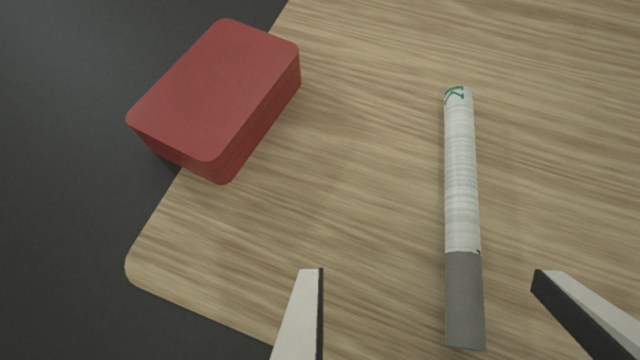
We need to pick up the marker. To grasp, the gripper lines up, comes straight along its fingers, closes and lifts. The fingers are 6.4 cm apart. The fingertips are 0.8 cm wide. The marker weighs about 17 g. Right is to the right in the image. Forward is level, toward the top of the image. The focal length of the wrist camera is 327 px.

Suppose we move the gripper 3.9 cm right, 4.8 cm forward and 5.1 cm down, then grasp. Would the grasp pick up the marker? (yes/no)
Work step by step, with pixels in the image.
Open fingertips: [398, 199] and [524, 200]
Their height above the table: 1.0 cm
Way in: clear.
The fingers overlap it by 1.2 cm from their tips.
Width at the pads: 1.6 cm
Once gripped, the pads press on it about 10° from head-on.
Weight: about 17 g
Center of mass: [461, 199]
The pads can hold that.
Answer: yes
